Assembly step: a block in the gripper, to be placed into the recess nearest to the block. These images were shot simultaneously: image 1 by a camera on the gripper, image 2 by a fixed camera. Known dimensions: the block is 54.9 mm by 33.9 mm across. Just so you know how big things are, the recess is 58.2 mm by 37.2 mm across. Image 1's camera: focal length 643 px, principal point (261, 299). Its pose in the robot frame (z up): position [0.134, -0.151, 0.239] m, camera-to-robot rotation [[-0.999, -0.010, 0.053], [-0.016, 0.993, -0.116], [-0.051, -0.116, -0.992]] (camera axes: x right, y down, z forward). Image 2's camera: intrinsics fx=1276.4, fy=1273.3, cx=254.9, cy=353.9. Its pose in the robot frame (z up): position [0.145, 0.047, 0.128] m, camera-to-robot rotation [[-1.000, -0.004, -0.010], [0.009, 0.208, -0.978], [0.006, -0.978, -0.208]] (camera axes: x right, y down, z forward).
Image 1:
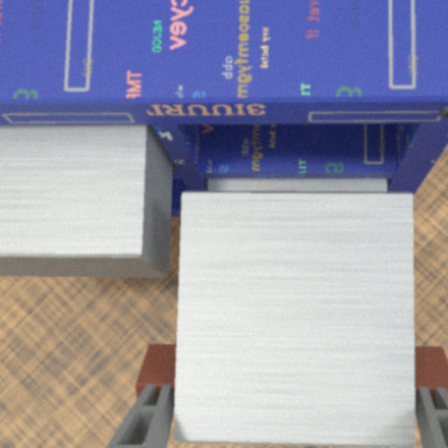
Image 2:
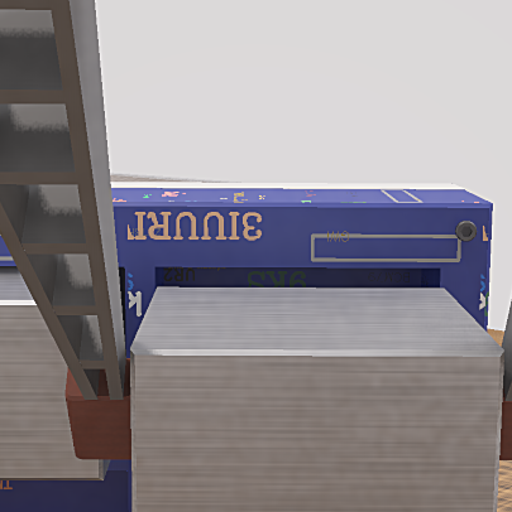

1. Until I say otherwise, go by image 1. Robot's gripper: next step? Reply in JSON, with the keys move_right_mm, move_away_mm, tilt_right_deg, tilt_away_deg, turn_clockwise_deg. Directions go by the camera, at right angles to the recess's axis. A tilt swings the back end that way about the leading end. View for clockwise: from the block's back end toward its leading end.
{"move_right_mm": 0.1, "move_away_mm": 0.1, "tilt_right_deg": 0, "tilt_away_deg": 0, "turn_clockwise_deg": 0}
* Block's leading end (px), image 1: (296, 208)
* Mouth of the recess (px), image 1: (297, 150)
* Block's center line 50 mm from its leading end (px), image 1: (293, 399)
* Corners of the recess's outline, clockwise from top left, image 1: (176, 124), (420, 123), (396, 172), (199, 172)
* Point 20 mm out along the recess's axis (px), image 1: (296, 224)
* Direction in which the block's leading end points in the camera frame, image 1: [0.02, -0.99, 0.12]
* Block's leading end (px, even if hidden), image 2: (299, 373)
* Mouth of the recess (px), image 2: (296, 356)
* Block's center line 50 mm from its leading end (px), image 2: (312, 444)
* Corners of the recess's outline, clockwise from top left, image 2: (154, 266), (440, 268), (434, 443), (156, 442)
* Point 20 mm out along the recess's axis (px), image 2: (301, 378)
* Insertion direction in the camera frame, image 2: [-0.01, -0.21, 0.98]
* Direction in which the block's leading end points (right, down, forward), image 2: [-0.01, -0.21, 0.98]
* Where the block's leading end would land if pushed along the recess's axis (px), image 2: (296, 356)
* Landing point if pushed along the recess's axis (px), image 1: (296, 150)
